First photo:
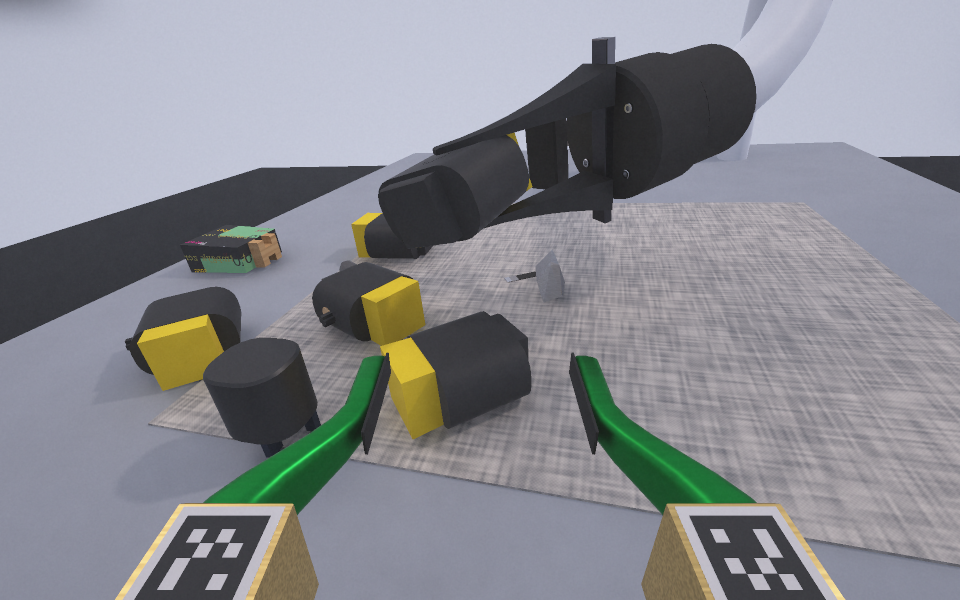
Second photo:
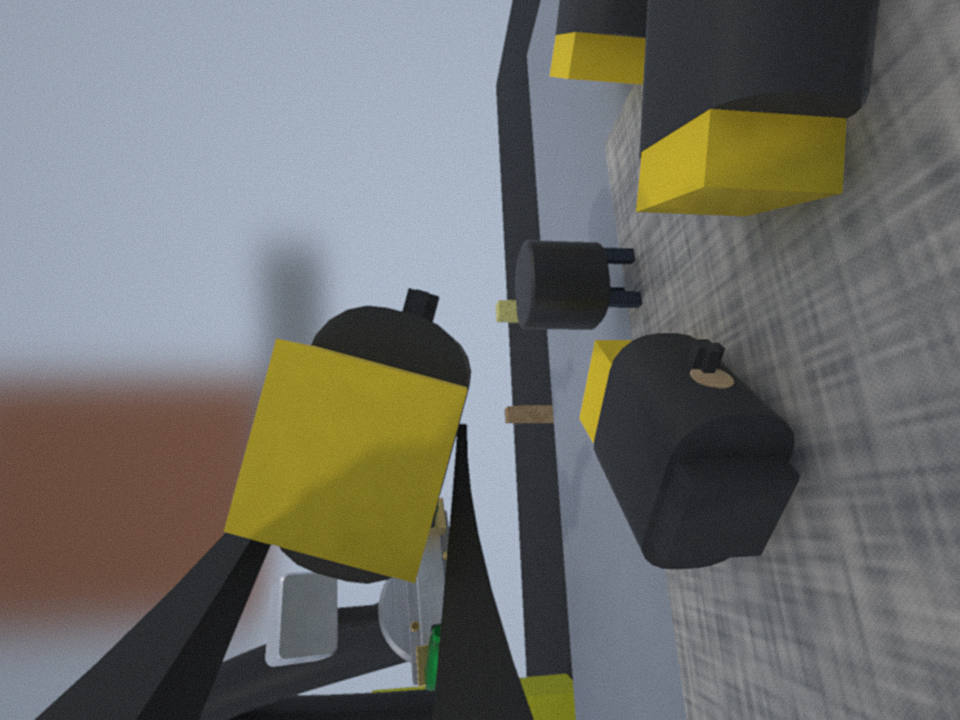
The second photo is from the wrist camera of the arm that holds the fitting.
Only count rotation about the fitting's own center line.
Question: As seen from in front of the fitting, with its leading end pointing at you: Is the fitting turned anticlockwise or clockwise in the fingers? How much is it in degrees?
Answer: anticlockwise, 15°
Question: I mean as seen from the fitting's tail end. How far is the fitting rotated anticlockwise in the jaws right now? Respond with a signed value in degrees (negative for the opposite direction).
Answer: -15
